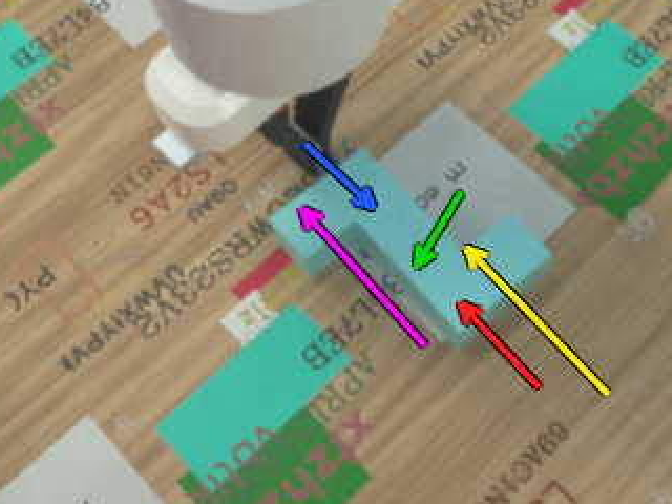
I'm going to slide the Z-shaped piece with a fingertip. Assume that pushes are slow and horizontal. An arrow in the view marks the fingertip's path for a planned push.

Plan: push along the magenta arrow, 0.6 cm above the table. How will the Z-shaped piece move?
It slides, and turns clockwise by about 20° (seen from above).
